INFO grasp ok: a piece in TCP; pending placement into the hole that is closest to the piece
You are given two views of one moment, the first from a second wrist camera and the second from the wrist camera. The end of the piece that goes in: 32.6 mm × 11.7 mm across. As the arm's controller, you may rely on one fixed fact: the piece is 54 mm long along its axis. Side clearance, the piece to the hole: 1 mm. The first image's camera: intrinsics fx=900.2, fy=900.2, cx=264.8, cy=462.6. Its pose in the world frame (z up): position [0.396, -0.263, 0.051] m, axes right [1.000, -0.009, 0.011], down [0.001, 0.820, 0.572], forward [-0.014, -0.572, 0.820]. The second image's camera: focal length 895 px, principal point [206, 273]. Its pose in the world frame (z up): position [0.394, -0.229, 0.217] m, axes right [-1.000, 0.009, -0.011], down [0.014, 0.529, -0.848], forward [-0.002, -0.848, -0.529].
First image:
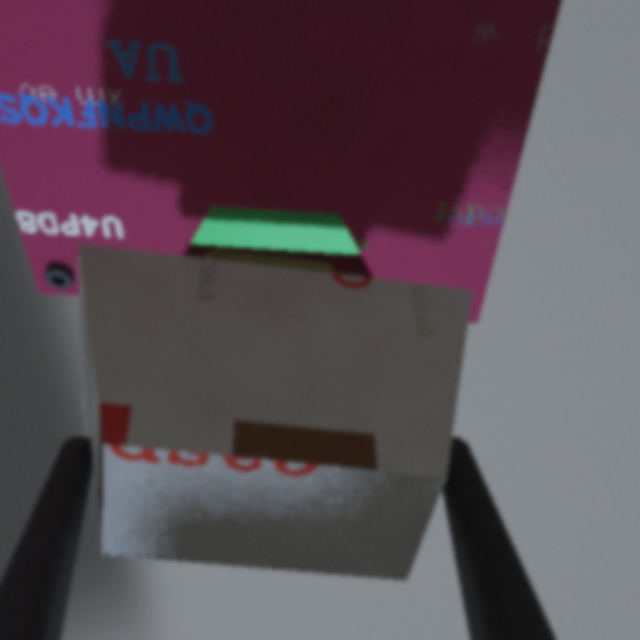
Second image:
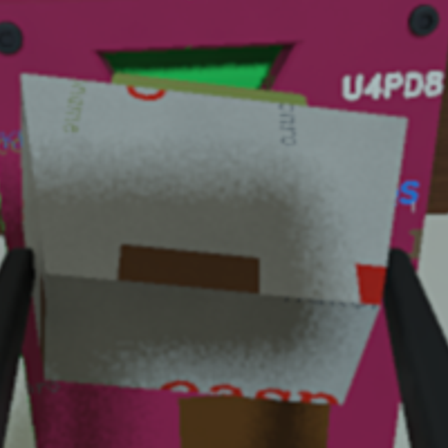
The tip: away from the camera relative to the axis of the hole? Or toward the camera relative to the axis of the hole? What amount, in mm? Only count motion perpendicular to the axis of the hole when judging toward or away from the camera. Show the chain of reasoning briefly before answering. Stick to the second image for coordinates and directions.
The second image: tip at [205, 111], hole at [197, 86]
The first image: tip at [266, 284], hole at [274, 244]
Let g be the gap along the axis, d the offset away from the second image's camera, and s the offset to the right in the second image
s ≈ 0.1 mm
In the second image it looks 4.4 mm out along the axis: 0.35 g + 0.93 d = 4.4
In the first image it looks 6.7 mm out along the axis: 0.67 g - 0.7 d + 0.26 s = 6.7
Solving: g = 10.7 mm, d = 0.7 mm
=> Away, 0.7 mm
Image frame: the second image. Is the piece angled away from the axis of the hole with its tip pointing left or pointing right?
Right
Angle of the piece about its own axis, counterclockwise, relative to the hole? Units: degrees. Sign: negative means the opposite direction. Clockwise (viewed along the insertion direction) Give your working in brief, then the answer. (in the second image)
Across its tip, its midline runs from [121, 101] to [288, 120]
Matched to the hole, that would run from [121, 111] to [290, 111]
So it's rolled about 8° clockwise
=> -8
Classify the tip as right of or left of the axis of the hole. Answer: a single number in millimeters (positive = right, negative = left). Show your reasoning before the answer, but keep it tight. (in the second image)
Tip at [205, 111], hole at [197, 86]
Gap along the axis ≈ 10.7 mm
Pushed straight in, it lands at [199, 89]
Its miss has a component of 0.7 px right
Scale that way ≈ 5.47 px/mm
Offset = 0.7 / 5.47 = 0.1 mm
=> 0.1
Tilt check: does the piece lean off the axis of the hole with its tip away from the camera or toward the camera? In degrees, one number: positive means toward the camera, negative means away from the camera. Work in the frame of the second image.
10
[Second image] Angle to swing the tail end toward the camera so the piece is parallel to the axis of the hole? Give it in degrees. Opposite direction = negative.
10
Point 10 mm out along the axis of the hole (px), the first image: [268, 284]
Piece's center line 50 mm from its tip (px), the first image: [266, 494]
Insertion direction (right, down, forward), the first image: [0.11, -0.82, 0.57]
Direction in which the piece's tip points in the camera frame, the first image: [0.00, -0.69, 0.72]
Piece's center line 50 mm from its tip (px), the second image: [205, 321]
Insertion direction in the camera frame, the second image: [-0.11, -0.53, 0.84]
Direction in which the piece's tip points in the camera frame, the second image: [0.00, -0.69, 0.72]
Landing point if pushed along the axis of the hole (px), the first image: [272, 242]
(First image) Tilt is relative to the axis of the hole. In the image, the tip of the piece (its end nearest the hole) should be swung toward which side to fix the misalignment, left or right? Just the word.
right
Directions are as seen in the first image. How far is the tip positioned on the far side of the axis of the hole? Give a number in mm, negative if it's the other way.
-0.5
